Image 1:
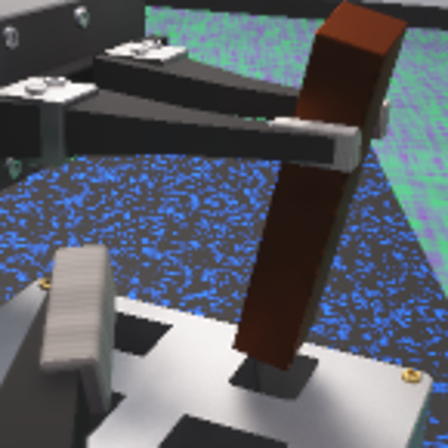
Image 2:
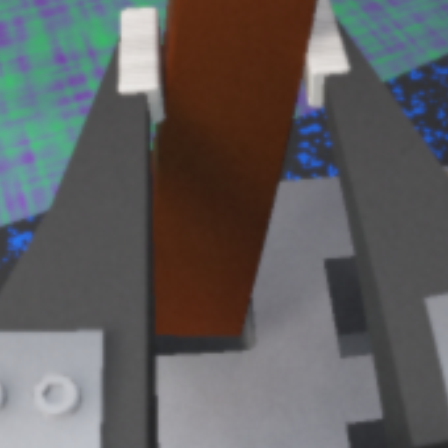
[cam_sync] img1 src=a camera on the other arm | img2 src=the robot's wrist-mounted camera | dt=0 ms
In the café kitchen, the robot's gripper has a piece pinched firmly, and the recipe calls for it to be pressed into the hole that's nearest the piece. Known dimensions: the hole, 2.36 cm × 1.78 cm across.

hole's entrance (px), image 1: [274, 371]
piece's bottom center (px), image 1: [272, 337]
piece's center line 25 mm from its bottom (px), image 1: [295, 259]
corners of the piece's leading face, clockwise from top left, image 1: [259, 304], [312, 326], [286, 373], [230, 349]
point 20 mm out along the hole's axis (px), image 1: [282, 300]
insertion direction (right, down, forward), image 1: [-0.07, 0.92, 0.39]
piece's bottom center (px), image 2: [188, 308]
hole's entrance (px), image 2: [199, 317]
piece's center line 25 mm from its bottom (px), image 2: [203, 223]
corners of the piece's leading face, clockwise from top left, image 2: [138, 280], [235, 283], [242, 337], [138, 335]
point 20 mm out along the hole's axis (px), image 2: [196, 269]
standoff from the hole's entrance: 8.0 mm
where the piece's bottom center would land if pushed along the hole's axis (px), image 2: [190, 326]
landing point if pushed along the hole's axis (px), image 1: [269, 365]
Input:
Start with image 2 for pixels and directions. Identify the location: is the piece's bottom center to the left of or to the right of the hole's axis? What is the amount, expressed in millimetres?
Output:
2.1 mm left
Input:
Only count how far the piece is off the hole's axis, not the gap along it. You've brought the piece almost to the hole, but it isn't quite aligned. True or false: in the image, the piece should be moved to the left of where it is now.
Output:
False
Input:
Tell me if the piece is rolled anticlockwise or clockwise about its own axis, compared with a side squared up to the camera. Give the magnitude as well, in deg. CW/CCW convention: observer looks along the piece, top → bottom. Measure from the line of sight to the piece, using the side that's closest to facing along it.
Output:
10° anticlockwise
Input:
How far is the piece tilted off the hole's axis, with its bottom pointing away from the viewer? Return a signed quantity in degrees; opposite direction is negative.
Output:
-10
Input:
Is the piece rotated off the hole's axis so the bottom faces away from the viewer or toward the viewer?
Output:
toward
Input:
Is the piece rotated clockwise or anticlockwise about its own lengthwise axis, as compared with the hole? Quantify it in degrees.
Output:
0°
